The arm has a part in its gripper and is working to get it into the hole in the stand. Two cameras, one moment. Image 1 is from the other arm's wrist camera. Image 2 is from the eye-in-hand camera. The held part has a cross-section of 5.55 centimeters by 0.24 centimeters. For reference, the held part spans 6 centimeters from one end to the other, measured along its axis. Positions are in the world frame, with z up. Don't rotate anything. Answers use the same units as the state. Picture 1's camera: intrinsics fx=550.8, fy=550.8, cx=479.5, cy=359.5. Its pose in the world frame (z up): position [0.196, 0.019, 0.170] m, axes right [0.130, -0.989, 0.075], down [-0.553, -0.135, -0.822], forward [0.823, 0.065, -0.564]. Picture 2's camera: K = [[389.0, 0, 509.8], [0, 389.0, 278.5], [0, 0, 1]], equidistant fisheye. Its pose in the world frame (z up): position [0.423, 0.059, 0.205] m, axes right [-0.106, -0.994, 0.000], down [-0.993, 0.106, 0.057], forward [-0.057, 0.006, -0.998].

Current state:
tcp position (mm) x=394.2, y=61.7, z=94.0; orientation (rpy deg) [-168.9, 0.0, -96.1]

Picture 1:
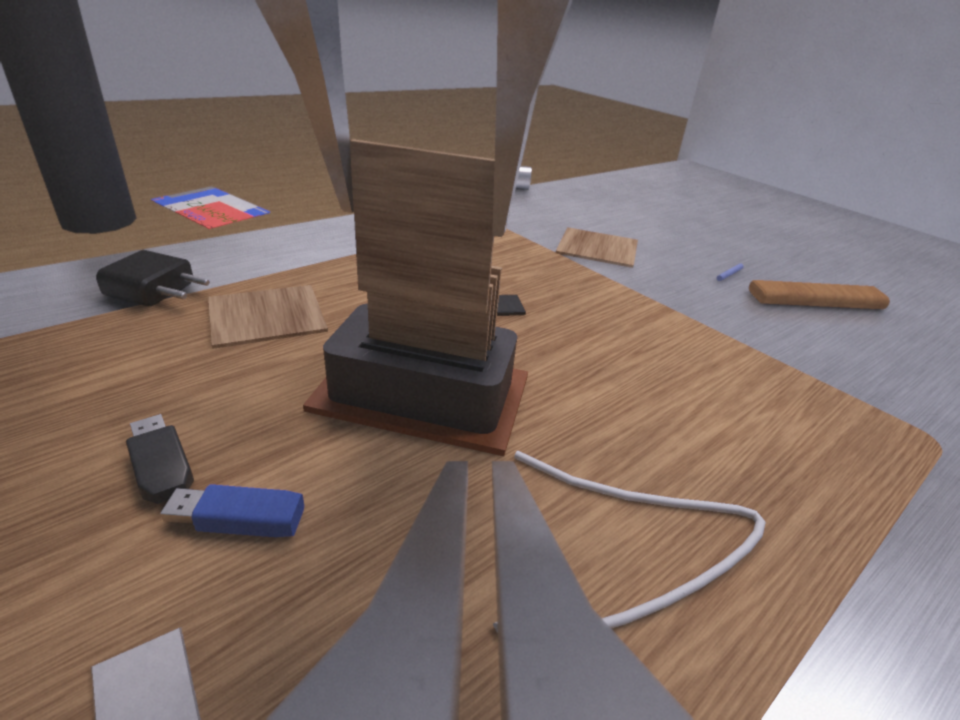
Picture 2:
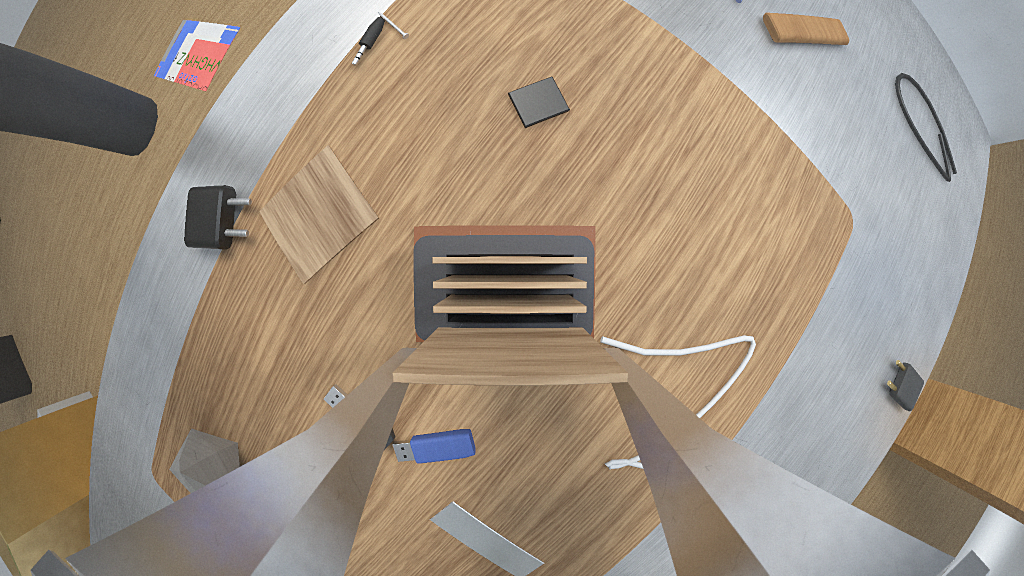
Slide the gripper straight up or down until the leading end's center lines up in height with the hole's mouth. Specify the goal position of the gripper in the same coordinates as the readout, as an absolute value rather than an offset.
x=394.2, y=61.7, z=65.7
